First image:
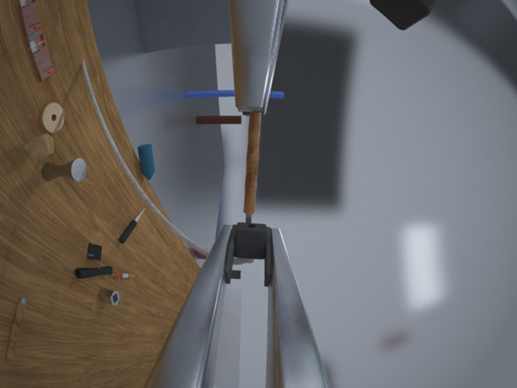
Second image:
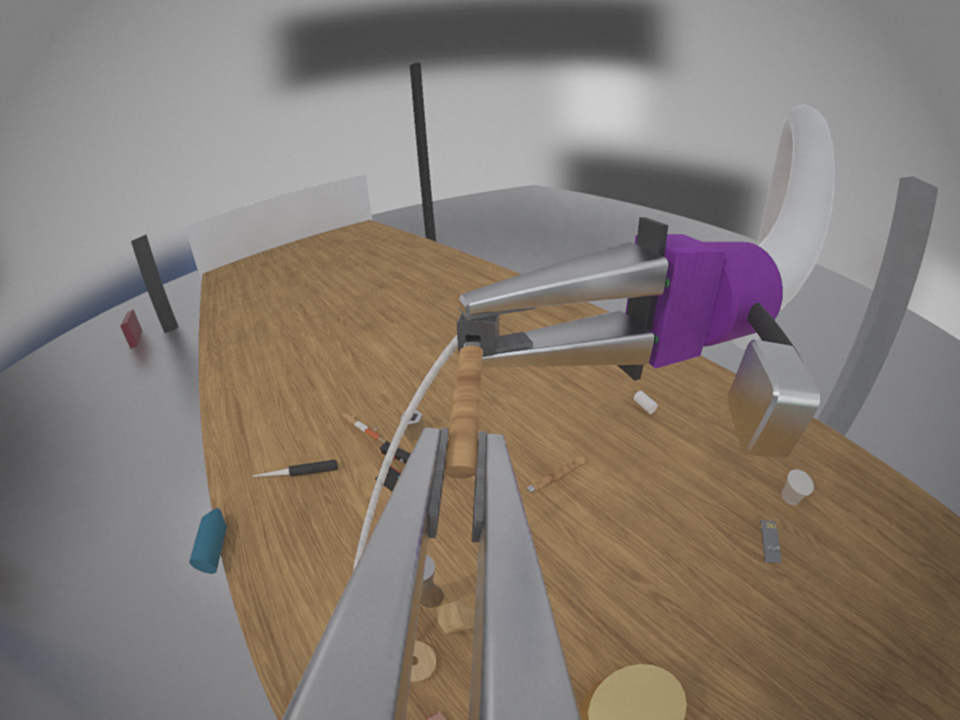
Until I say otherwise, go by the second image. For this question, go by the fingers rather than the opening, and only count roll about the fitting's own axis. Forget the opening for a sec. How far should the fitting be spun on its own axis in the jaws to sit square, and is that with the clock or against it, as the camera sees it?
8 degrees with the clock
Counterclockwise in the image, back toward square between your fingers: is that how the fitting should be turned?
No
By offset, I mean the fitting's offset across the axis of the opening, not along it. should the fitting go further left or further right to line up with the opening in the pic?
further left
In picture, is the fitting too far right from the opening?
Yes
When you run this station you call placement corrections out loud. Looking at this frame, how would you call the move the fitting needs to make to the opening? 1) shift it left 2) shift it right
1
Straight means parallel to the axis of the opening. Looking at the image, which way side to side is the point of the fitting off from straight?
Left
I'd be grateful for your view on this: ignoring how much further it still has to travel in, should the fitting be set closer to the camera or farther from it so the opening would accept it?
closer
